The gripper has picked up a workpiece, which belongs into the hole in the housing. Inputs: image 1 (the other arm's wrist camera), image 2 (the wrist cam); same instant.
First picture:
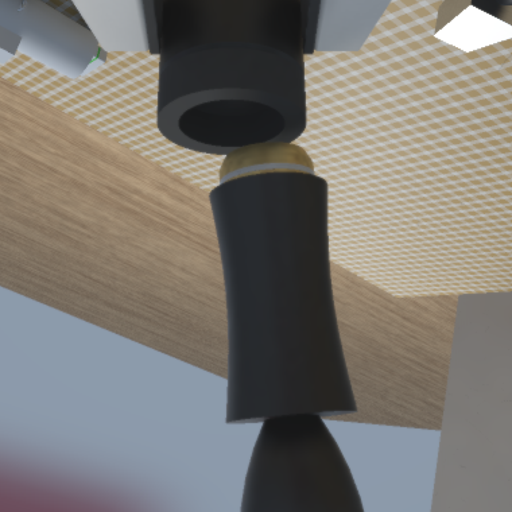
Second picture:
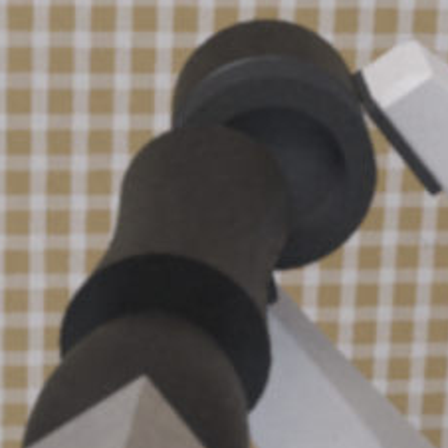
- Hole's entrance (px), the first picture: [231, 124]
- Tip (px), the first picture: [264, 157]
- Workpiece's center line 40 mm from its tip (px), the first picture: [293, 432]
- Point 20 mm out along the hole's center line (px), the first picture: [231, 251]
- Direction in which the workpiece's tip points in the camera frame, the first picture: [-0.08, -0.92, 0.37]
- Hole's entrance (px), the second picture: [271, 176]
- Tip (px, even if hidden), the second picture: [210, 186]
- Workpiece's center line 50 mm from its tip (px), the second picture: [144, 423]
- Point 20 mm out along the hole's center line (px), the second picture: [279, 252]
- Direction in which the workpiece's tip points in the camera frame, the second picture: [0.17, -0.37, 0.91]
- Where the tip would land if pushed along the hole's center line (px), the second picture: [210, 174]
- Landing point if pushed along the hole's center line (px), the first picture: [264, 136]
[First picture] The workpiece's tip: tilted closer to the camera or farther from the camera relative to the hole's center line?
Closer
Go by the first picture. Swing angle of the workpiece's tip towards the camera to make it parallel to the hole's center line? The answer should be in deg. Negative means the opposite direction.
-4
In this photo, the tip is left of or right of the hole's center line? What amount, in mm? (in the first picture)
Right, 5.0 mm
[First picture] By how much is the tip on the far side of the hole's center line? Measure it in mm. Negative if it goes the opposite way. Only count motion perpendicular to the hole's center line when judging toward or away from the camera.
4.3
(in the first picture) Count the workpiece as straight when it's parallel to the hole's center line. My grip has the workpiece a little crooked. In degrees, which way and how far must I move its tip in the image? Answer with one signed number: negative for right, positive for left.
-5°
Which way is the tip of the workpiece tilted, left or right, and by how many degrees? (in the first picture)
Left, 5 degrees
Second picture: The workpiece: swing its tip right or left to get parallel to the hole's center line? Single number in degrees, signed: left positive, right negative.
6
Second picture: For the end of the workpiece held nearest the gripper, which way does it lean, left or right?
left
